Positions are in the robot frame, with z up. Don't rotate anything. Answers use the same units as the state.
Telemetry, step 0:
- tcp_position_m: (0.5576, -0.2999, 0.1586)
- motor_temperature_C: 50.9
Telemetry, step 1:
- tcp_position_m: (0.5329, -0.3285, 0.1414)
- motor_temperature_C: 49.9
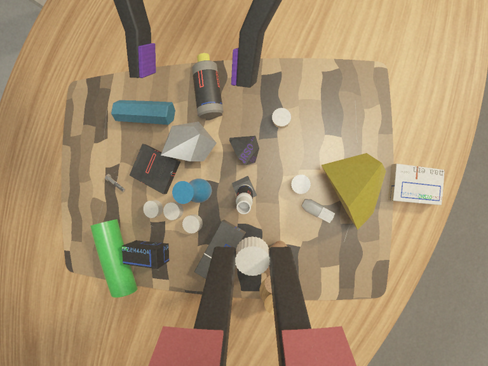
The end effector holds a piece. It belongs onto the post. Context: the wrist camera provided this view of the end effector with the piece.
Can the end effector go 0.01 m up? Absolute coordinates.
(0.5329, -0.3285, 0.1514)
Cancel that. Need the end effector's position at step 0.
(0.5576, -0.2999, 0.1586)
